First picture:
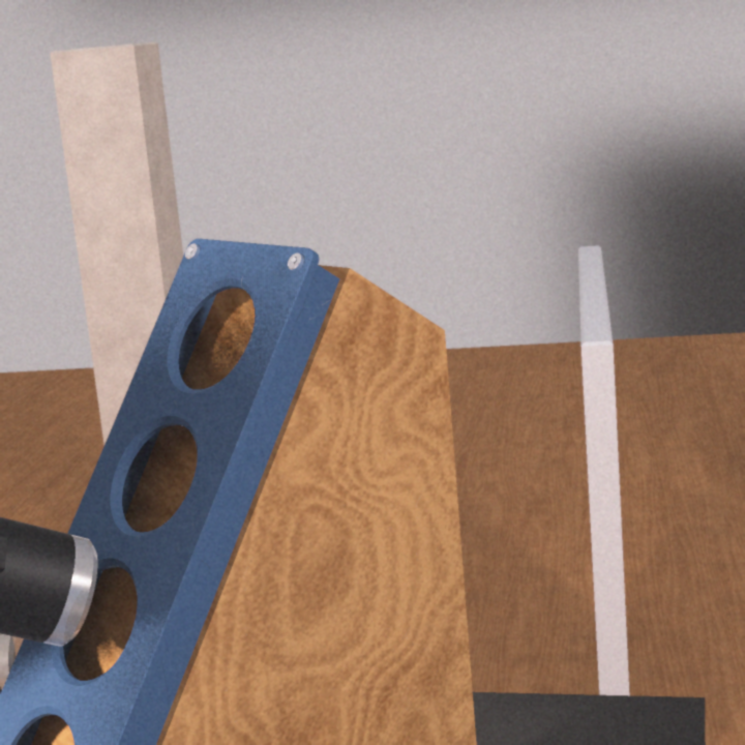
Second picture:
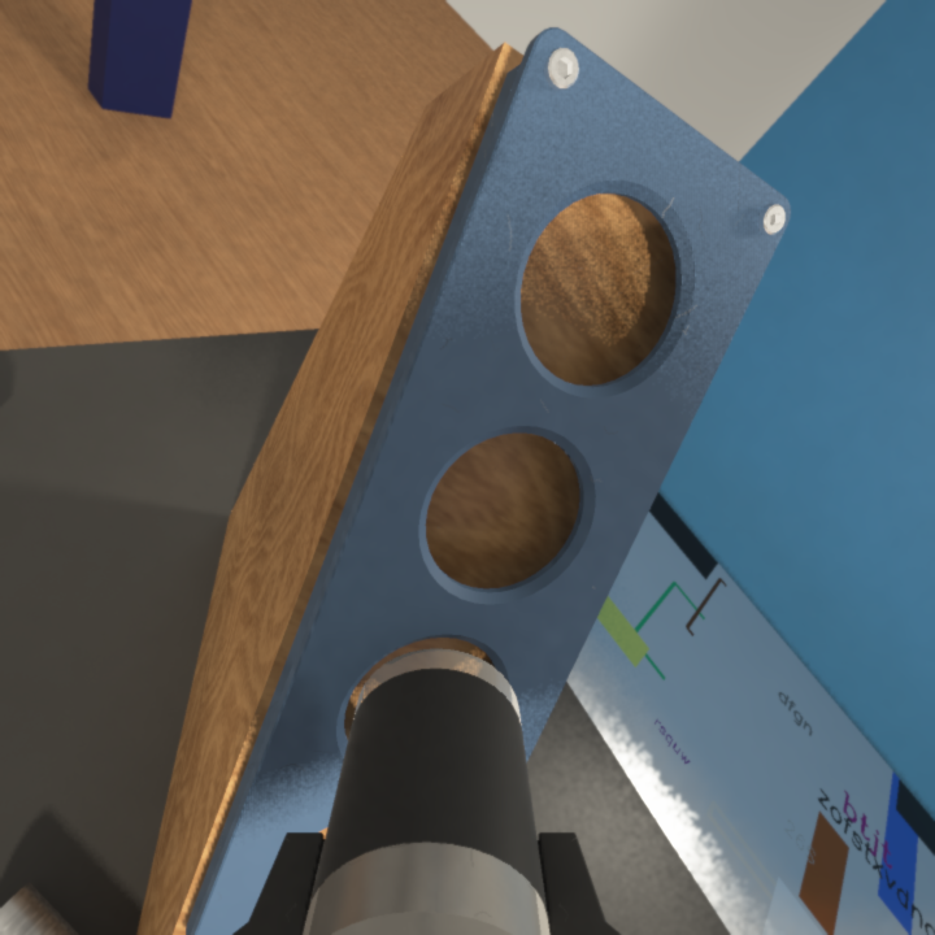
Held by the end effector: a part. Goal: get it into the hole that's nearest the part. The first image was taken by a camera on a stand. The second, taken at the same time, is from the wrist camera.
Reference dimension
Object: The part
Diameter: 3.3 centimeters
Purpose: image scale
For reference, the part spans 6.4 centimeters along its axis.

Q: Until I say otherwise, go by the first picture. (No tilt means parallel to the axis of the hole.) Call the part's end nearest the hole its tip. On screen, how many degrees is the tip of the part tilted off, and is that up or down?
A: 6°, up

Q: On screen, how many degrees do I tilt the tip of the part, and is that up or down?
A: 6°, down

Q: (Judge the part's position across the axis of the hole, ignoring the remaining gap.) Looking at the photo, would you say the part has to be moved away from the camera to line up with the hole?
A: No

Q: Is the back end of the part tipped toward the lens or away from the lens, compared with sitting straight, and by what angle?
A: Away from the lens, 19°

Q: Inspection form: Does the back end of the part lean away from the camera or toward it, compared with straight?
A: The back end leans 19° away from the camera.

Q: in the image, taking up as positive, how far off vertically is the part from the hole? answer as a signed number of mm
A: +6.4 mm
